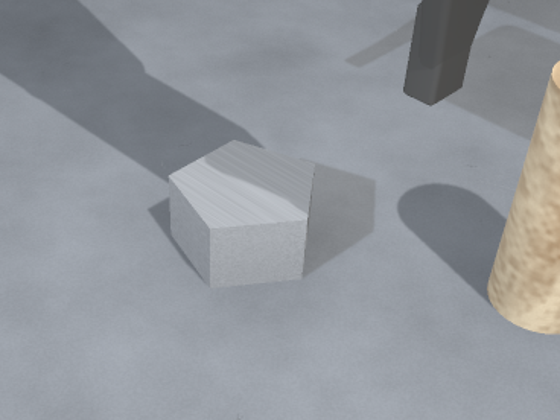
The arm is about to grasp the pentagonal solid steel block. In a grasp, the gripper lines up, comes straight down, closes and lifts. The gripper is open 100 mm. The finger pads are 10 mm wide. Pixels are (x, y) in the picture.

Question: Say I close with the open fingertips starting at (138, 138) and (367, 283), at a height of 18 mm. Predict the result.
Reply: It's held firmly, and lifts cleanly.
